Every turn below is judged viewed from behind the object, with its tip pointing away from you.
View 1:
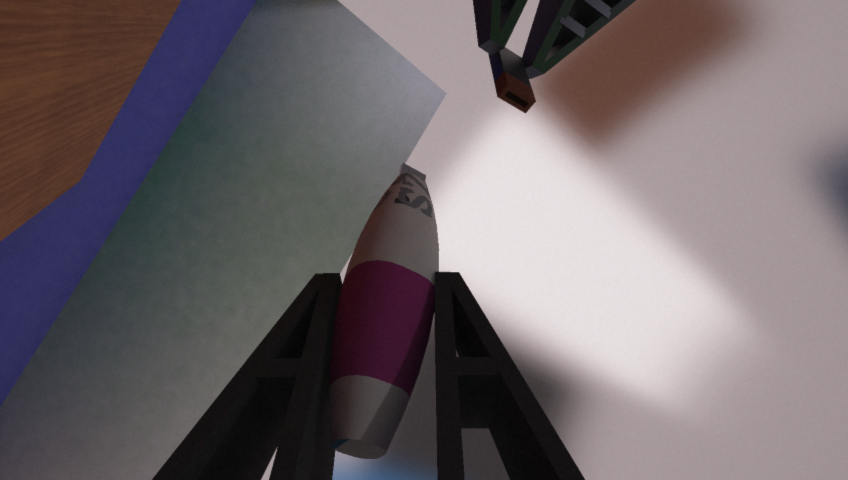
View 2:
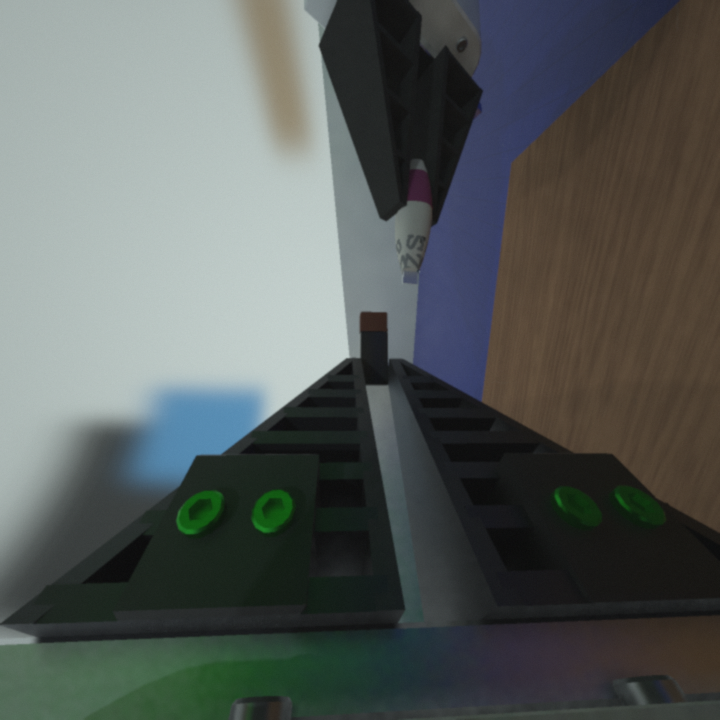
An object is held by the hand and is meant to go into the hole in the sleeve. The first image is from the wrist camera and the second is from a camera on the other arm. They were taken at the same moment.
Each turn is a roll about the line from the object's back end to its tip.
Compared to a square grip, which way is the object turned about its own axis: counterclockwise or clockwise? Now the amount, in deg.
32 degrees clockwise
